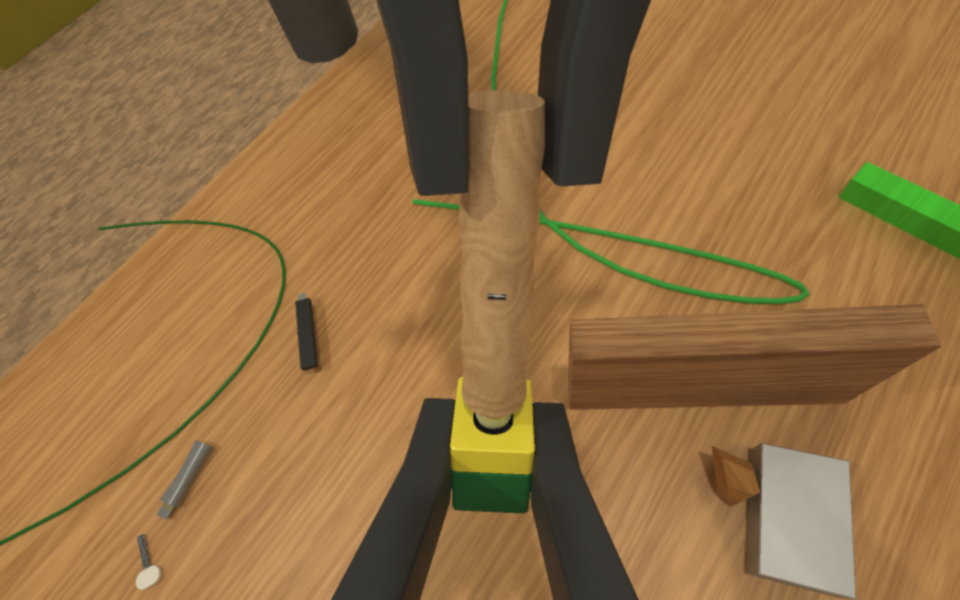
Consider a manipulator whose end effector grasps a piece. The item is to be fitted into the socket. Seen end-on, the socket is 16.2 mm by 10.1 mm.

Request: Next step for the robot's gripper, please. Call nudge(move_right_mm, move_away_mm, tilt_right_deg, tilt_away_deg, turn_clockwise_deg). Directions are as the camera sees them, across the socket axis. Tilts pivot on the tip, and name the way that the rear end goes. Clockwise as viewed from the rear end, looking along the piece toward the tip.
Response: nudge(0.0, -0.2, 0, 0, 0)

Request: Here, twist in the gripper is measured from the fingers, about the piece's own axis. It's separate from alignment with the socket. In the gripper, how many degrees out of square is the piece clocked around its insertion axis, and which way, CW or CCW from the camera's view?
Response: 15° CW

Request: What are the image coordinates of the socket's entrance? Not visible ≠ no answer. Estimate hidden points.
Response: (493, 410)

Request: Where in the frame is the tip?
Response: (493, 409)

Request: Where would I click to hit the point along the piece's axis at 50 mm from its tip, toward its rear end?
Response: (498, 229)

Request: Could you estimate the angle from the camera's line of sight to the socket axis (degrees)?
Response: 45°

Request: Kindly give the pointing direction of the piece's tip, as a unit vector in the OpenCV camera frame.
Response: [-0.01, 0.84, 0.54]

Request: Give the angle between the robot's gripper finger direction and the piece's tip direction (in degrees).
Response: 0°

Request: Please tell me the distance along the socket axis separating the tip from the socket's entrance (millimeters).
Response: 0.2 mm

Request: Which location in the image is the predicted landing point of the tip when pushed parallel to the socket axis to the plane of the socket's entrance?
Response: (493, 410)

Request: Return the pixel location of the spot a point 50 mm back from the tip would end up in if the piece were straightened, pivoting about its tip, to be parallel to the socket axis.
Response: (499, 229)
